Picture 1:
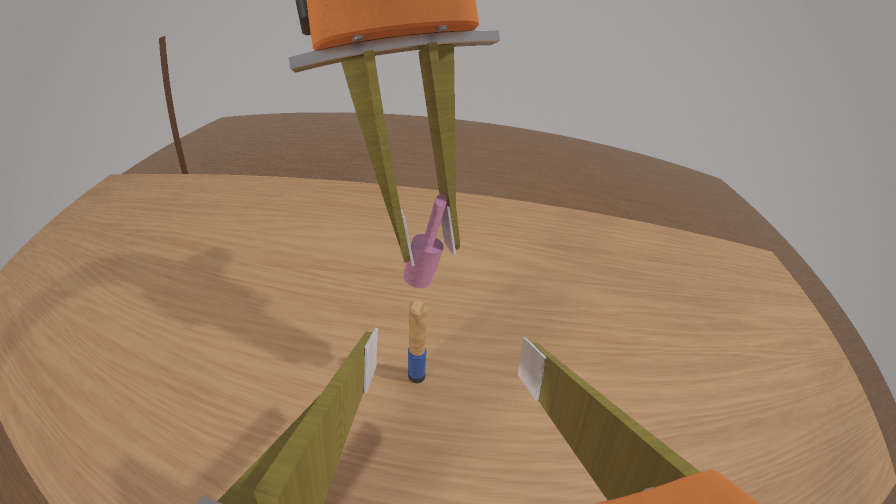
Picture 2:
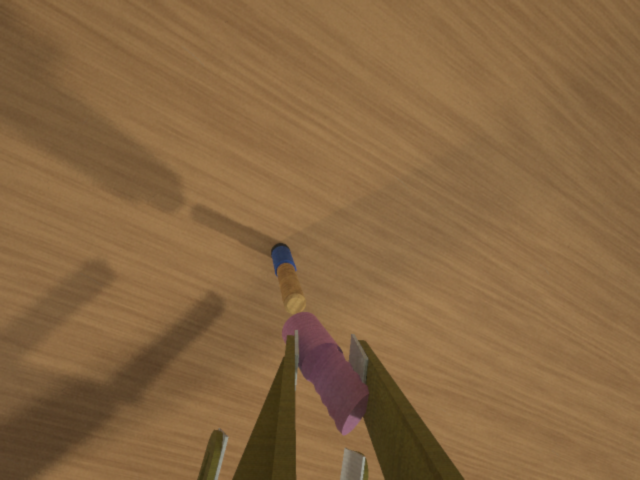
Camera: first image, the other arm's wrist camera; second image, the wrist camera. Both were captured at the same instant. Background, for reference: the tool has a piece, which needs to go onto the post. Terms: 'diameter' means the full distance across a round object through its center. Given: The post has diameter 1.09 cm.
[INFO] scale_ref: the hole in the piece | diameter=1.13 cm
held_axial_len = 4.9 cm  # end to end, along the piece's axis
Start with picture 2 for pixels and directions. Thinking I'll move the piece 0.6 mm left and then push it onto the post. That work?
Not yet. That move goes the wrong way. Tilt the piece's rear end 11° left and 4° toward the camera, pivoting on its leading end. Shift the piece 0.6 mm right. Then guide it straight on.
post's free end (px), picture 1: [418, 306]
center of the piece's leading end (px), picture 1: [417, 278]
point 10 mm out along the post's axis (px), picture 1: [418, 294]
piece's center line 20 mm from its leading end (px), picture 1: [426, 249]
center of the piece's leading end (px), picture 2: [300, 329]
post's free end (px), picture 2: [295, 305]
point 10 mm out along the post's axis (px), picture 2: [298, 315]
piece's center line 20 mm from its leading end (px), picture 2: [319, 357]
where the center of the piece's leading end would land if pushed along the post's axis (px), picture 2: [293, 304]
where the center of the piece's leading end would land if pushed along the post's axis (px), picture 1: [416, 306]
